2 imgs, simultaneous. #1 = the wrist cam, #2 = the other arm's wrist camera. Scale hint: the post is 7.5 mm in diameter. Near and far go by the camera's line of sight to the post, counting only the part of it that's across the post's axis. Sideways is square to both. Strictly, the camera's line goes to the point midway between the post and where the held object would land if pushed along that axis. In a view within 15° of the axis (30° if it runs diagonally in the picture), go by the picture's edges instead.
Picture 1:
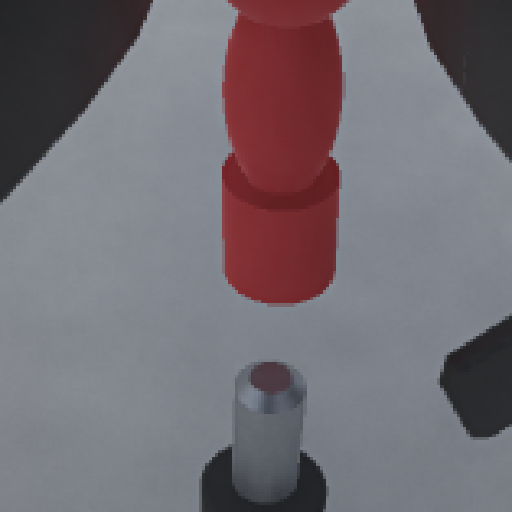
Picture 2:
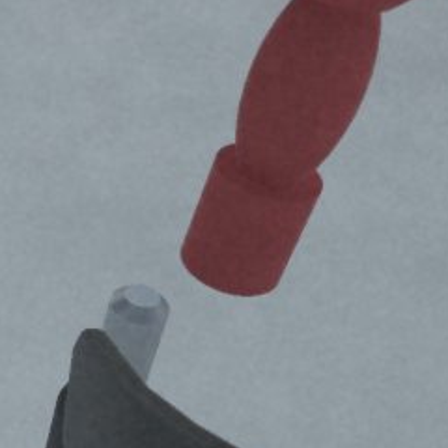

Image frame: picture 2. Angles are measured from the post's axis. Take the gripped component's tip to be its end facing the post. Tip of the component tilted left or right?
Left
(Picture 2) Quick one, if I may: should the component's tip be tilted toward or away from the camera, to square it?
Away
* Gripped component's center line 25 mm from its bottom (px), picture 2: [311, 69]
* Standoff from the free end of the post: 8.0 mm
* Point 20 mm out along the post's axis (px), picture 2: [182, 158]
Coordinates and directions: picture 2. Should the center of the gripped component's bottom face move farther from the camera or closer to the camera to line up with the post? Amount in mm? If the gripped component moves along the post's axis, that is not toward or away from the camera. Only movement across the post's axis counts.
Farther, 0.2 mm
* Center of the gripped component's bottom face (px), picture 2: [228, 266]
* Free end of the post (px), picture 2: [142, 295]
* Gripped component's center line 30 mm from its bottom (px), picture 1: [284, 28]
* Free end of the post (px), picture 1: [271, 377]
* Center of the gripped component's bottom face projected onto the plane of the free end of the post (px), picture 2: [210, 317]
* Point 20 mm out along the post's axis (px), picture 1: [280, 244]
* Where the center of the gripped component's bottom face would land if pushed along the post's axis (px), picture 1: [275, 318]
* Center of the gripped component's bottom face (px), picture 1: [279, 268]
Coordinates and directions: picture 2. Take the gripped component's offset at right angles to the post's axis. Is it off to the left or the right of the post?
right
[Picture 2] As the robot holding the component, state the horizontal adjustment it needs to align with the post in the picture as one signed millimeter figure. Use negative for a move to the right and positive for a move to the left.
+8.5 mm
